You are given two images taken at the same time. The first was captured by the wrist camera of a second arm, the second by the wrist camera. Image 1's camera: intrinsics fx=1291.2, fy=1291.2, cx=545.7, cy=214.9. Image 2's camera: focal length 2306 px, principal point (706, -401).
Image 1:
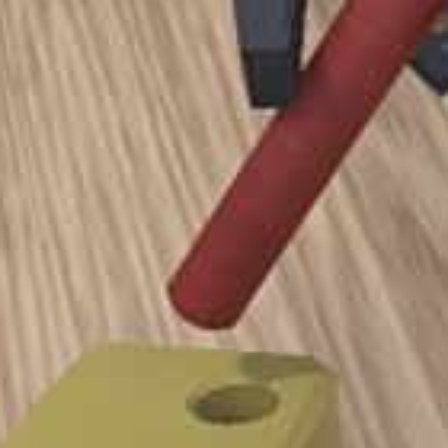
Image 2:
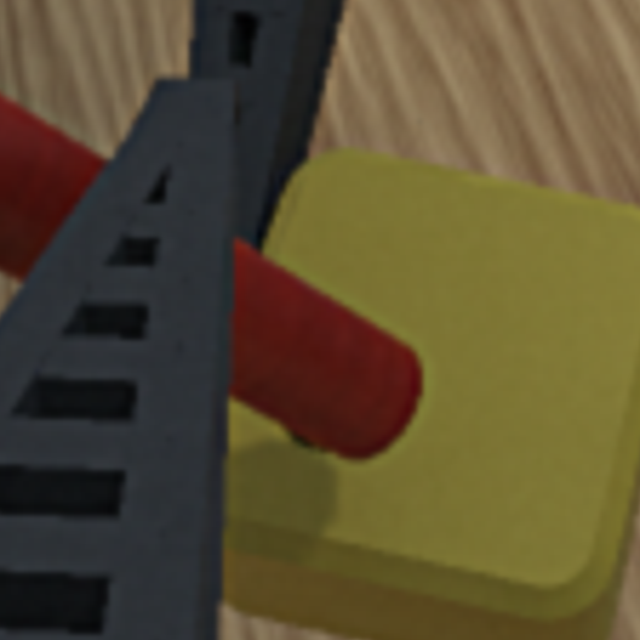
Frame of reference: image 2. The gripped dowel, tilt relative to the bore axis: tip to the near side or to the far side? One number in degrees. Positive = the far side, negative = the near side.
-10
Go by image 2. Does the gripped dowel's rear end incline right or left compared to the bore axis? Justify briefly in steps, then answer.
Tip at (381, 404)
30 mm back along its center line: (91, 236)
If it were straight, that would be at (350, 205)
The difference has a component of 265.1 px left
At about 16.71 px/mm, that's 265.1 / 16.71 = 15.9 mm
Its rear end leans asin(15.9 / 30) = 32° that way, so its tip points right
Answer: left
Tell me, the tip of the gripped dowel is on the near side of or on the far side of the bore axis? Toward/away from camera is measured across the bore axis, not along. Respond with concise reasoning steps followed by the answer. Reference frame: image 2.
Image 2: tip at (381, 404), bore at (336, 386)
Image 1: tip at (197, 311), bore at (236, 398)
Let g be the gap along the axis, d the offset away from image 2's camera, and s the offset to the right in image 2
s ≈ 3.0 mm
In image 2 it looks -2.0 mm out along the axis: 0.4 g + 0.91 d - 0.02 s = -2.0
In image 1 it looks 10.2 mm out along the axis: 0.87 g - 0.5 d - 0.05 s = 10.2
Solving: g = 8.5 mm, d = -5.9 mm
Answer: near side
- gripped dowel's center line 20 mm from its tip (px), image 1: (287, 171)
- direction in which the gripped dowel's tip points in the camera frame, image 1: [-0.56, 0.78, 0.27]
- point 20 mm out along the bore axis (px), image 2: (313, 266)
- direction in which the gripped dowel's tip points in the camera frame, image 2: [0.51, 0.58, 0.63]
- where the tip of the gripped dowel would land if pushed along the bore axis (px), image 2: (389, 451)
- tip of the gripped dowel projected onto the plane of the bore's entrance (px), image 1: (203, 378)
